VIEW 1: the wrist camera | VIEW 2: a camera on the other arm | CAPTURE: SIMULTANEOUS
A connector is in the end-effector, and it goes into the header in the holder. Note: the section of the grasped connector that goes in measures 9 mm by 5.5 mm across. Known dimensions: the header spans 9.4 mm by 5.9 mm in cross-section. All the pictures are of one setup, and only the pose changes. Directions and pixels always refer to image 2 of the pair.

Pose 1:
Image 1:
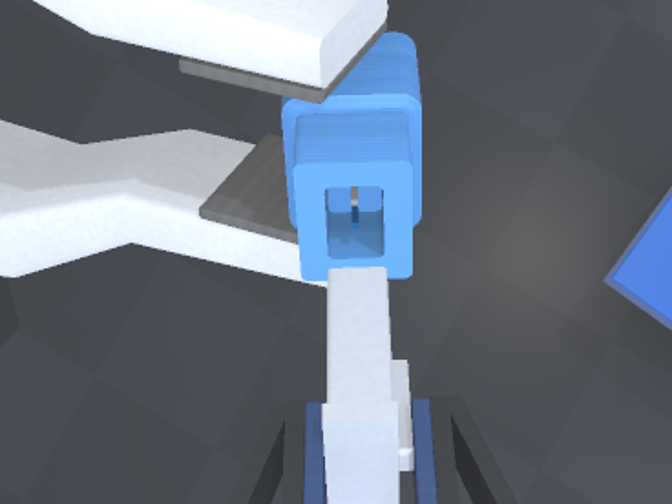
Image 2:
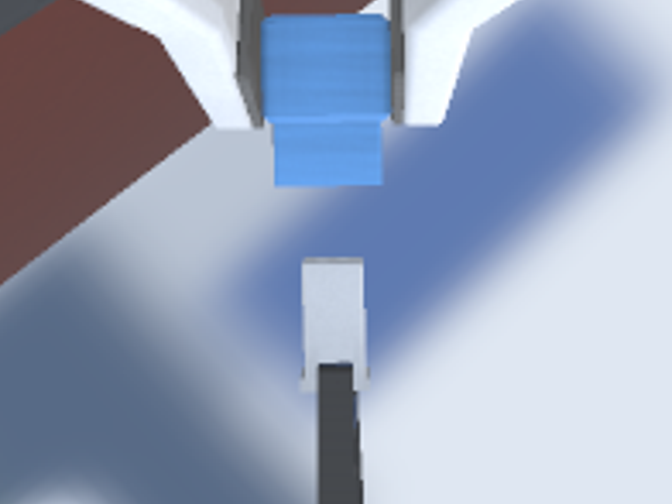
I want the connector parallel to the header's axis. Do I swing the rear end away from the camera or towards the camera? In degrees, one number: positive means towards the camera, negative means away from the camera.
0
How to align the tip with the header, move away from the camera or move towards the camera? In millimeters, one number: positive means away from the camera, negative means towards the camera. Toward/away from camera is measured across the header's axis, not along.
-0.2
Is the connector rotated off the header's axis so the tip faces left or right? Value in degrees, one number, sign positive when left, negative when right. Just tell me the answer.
0
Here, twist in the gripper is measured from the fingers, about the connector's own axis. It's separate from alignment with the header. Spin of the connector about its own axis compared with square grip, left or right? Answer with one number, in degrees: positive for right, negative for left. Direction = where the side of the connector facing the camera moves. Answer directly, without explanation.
0

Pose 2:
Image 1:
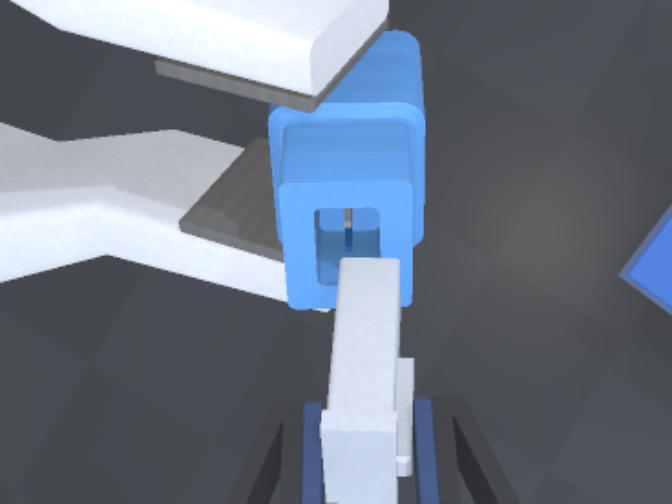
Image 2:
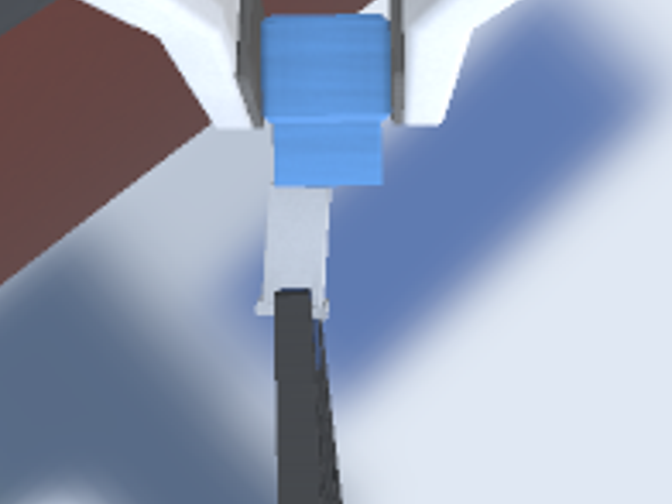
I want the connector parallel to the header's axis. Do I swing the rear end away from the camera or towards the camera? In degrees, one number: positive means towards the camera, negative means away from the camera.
-3
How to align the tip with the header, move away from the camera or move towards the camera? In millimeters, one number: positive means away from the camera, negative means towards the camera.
-2.4
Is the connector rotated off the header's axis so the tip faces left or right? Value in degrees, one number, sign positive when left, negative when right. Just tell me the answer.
-5
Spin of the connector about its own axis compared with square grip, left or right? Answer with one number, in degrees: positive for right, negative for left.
0

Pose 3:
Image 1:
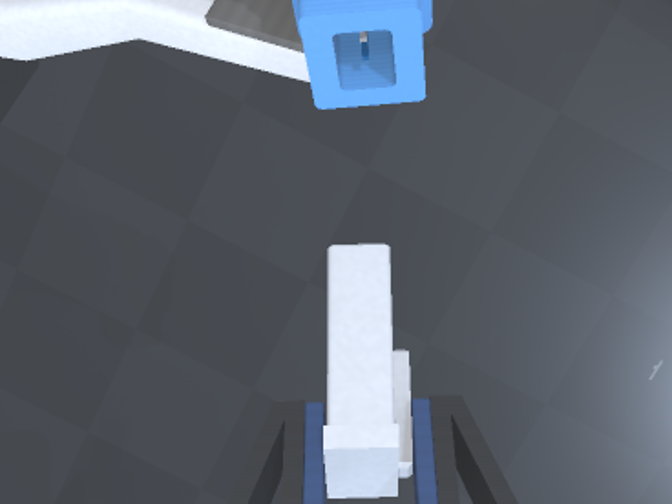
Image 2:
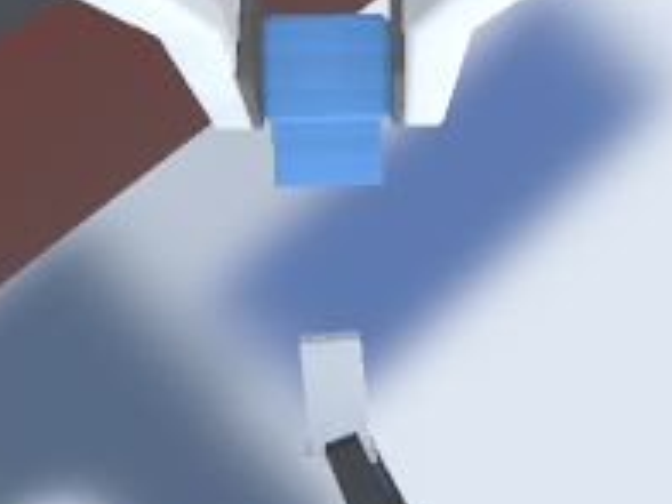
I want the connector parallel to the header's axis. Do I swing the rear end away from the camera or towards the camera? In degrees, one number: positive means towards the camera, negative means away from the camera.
-2
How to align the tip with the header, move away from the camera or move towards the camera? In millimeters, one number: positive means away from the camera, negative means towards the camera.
1.8
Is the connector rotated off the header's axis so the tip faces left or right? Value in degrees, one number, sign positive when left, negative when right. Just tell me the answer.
4
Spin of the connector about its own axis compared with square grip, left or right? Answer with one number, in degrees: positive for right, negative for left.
0

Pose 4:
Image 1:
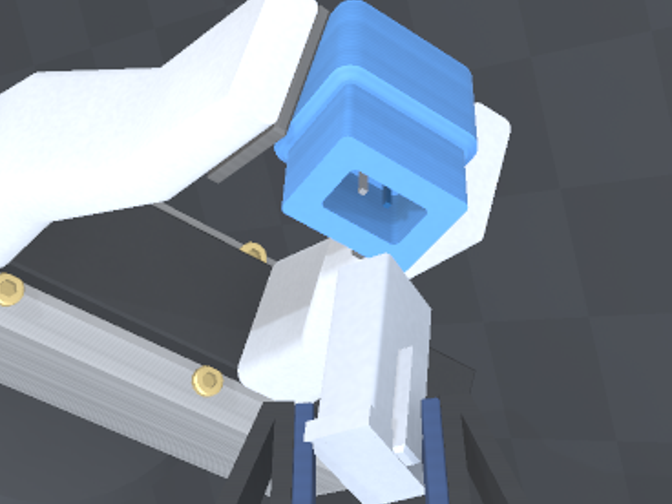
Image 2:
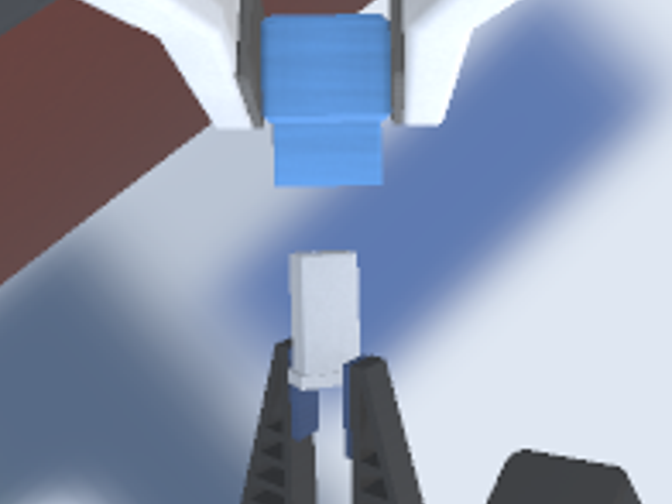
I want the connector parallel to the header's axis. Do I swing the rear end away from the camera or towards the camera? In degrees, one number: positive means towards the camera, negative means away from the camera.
-6
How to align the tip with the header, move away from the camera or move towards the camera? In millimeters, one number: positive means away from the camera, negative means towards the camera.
-0.2
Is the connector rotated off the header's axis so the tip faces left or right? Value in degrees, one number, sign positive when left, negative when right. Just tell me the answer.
0
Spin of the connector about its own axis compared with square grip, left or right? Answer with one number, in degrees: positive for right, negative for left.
-28
